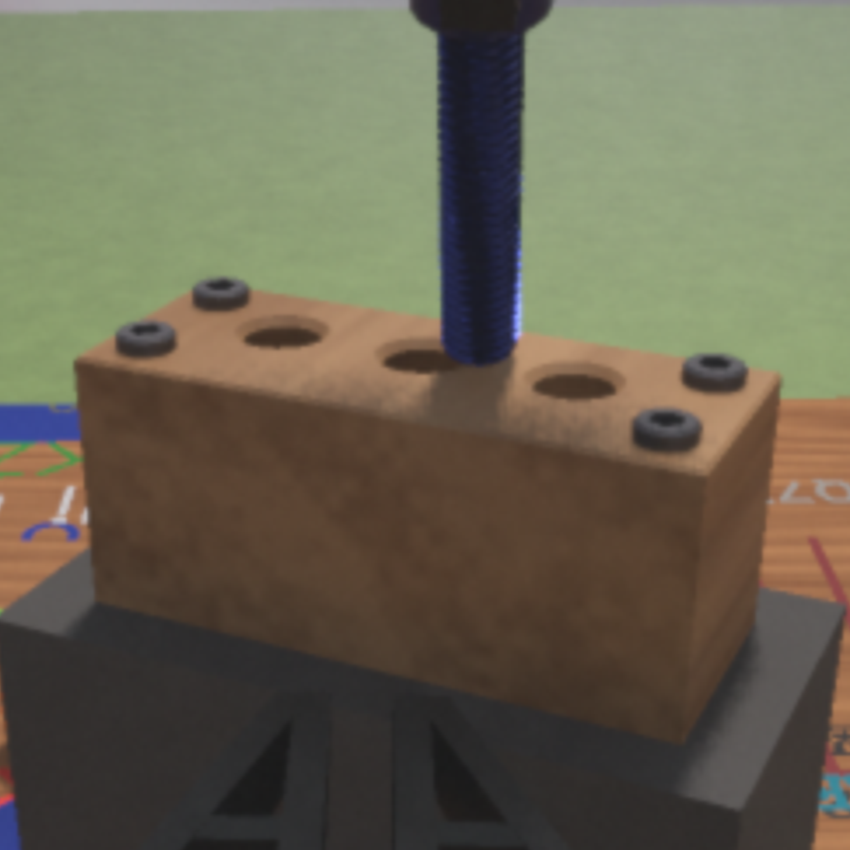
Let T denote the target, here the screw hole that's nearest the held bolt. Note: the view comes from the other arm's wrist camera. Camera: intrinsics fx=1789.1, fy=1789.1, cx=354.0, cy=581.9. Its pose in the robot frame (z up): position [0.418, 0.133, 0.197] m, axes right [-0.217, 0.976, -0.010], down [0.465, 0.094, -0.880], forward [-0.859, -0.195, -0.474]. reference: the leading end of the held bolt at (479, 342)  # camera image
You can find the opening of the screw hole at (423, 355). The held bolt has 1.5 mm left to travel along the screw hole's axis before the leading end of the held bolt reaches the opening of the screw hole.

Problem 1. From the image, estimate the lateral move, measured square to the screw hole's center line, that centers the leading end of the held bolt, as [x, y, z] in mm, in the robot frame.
[0.8, -5.7, 0.0]

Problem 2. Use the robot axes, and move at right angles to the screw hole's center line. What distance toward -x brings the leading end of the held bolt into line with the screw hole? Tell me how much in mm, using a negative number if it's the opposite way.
-1

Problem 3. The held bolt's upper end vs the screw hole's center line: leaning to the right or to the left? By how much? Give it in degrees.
left, 1°

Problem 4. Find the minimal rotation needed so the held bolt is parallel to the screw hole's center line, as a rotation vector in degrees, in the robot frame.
[2, -22, 0]

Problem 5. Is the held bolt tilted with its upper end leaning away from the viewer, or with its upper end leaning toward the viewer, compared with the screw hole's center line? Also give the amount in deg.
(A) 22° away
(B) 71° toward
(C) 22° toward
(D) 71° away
C

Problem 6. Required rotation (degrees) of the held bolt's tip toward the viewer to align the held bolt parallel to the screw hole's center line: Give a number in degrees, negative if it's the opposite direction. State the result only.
+22
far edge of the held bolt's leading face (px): (479, 316)
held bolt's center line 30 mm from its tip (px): (480, 92)
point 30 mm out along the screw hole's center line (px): (426, 57)
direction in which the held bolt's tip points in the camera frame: [0.05, 0.64, 0.77]
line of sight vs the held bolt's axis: 47°
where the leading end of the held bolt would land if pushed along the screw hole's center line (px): (479, 355)
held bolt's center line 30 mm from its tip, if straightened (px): (487, 41)
